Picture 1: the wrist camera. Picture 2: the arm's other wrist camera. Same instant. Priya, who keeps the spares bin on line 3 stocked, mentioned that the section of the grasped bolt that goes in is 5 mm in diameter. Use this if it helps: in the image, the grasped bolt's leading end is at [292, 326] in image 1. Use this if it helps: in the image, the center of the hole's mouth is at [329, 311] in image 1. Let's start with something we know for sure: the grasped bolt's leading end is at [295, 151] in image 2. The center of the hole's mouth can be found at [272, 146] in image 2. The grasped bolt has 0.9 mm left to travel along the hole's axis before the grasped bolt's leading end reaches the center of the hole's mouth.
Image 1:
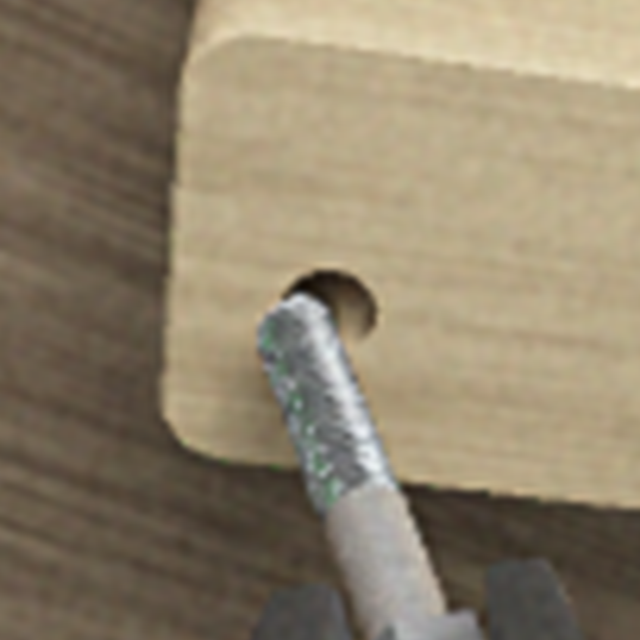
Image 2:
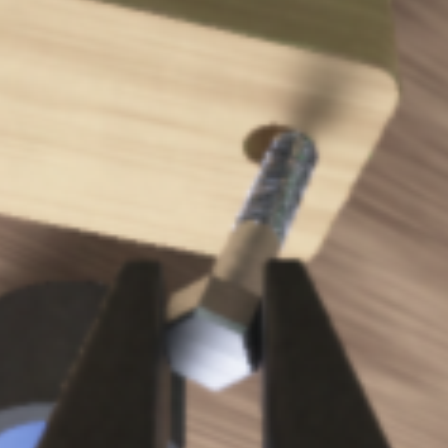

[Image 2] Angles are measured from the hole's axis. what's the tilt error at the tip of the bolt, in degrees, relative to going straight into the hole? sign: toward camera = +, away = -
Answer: -13.4°
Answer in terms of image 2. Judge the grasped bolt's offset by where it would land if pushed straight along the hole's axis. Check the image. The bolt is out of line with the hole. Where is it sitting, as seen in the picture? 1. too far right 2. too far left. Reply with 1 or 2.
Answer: 1
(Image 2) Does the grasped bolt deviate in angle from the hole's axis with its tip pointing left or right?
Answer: right
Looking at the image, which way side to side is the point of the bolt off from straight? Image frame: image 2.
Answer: Right
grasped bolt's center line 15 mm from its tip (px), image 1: [360, 504]
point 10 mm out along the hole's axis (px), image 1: [321, 410]
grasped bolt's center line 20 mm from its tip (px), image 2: [243, 270]
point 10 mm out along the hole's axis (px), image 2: [275, 220]
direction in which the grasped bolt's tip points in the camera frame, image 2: [0.28, -0.63, 0.73]
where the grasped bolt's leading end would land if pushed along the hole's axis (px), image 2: [295, 145]
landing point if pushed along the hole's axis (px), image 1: [293, 317]
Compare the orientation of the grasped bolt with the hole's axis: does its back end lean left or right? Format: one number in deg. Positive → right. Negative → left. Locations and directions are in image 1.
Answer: 18.7
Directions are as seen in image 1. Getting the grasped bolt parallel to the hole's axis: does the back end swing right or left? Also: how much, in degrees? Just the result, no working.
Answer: 18.7° left
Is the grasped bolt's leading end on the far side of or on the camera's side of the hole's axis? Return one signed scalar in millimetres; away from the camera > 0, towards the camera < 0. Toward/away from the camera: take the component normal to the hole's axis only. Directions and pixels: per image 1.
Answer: 1
